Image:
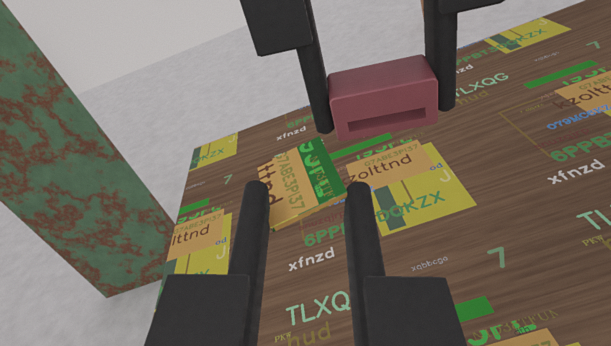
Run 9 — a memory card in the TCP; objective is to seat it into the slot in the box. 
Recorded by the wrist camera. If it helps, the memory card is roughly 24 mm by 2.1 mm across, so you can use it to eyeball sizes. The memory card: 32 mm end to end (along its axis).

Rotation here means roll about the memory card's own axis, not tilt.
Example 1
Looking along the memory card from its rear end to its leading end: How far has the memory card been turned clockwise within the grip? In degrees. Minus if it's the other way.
-23.0
